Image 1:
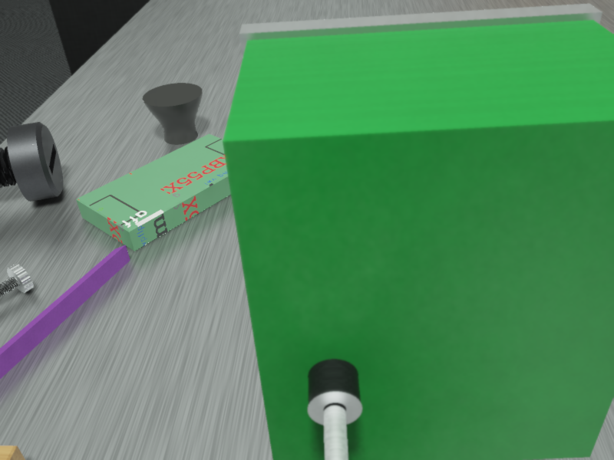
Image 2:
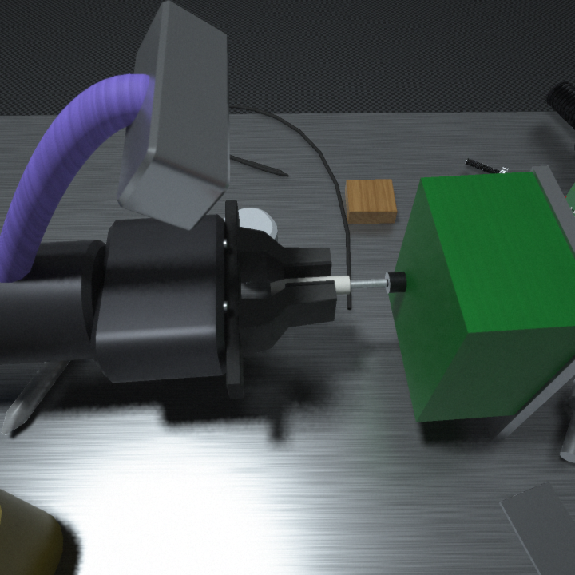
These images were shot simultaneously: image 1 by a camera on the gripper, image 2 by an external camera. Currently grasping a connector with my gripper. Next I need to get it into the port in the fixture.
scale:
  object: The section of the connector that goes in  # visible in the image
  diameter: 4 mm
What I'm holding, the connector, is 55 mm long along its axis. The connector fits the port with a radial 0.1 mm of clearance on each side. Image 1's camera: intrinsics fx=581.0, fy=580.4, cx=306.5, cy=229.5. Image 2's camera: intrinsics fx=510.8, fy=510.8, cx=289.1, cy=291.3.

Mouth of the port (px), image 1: x=334, y=409
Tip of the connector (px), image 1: x=334, y=410
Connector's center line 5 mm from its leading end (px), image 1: x=335, y=433
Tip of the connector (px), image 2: x=387, y=282
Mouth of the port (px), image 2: x=387, y=282
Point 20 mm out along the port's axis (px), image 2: x=344, y=285
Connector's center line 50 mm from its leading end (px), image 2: x=280, y=288
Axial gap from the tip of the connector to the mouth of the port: 0.2 mm
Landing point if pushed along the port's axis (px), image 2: x=387, y=282
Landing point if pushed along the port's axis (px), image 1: x=334, y=409
